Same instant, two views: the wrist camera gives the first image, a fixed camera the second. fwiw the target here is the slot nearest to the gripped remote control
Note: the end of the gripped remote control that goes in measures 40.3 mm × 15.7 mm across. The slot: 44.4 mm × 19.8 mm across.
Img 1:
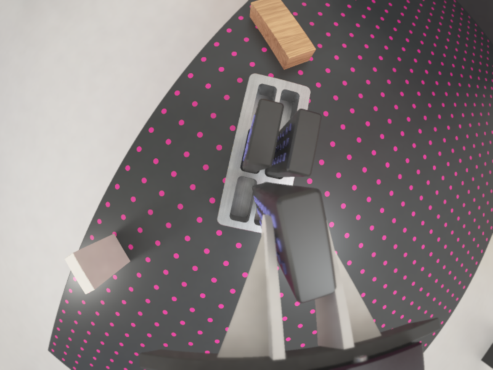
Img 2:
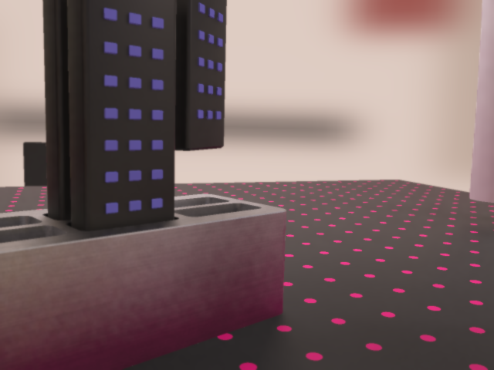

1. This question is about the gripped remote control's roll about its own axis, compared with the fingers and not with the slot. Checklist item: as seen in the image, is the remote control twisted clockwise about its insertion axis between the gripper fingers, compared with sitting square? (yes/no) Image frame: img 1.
No
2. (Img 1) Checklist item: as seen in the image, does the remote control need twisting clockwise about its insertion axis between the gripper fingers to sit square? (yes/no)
Yes
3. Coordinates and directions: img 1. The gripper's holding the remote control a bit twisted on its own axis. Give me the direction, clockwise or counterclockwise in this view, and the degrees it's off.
Counterclockwise, 13°
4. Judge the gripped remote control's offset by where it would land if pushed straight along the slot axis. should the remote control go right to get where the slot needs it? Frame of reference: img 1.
yes
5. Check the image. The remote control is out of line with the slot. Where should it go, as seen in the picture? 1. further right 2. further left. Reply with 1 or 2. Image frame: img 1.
1
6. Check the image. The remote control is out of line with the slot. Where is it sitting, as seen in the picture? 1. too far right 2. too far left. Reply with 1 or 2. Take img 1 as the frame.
2
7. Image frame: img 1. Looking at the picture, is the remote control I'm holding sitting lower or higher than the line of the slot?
higher
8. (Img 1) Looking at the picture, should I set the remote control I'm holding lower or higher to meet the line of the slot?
lower
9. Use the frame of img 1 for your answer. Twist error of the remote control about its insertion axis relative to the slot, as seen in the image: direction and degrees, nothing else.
counterclockwise 26°
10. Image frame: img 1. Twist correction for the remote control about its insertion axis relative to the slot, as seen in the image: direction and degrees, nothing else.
clockwise 26°
